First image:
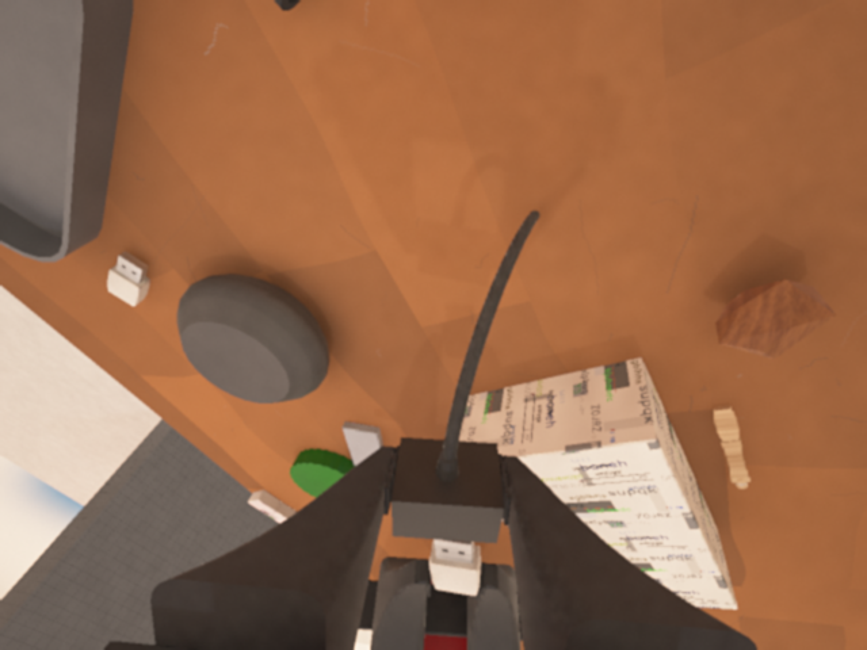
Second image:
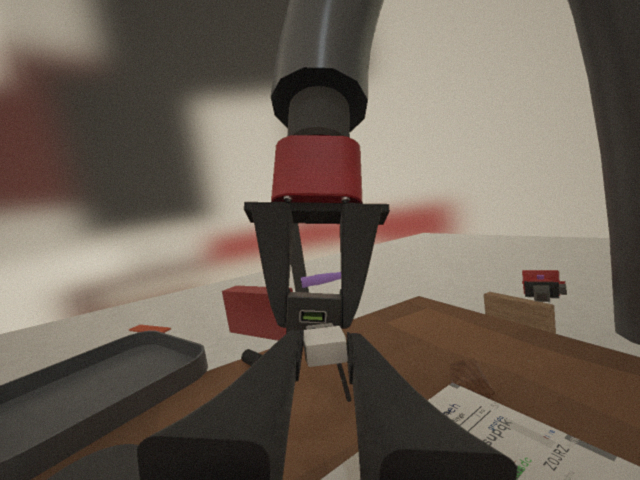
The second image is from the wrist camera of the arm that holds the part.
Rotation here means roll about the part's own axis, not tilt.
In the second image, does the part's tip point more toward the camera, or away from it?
away

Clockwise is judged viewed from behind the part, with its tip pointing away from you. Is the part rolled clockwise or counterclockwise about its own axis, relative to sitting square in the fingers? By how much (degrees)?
counterclockwise, 7.7°
